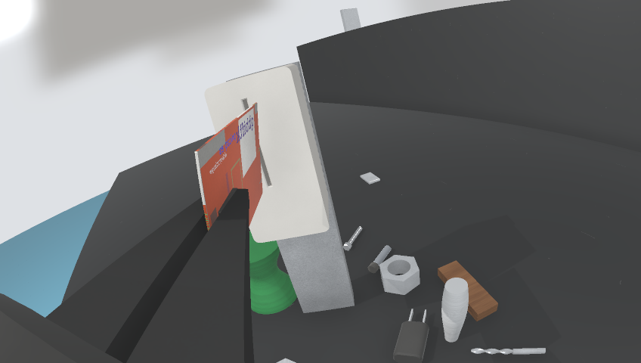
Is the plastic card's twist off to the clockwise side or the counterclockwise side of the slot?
clockwise
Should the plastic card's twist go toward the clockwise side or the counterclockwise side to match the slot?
counterclockwise
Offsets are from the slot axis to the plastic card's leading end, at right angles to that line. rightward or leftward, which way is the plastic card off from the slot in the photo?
rightward
